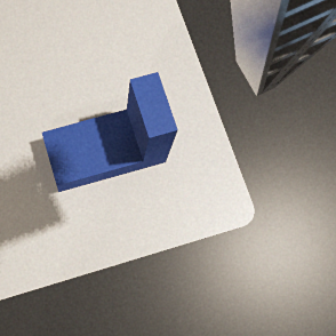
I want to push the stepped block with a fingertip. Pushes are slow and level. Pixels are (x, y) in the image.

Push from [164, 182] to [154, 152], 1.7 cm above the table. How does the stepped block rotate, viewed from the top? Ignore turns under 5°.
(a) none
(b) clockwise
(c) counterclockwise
c
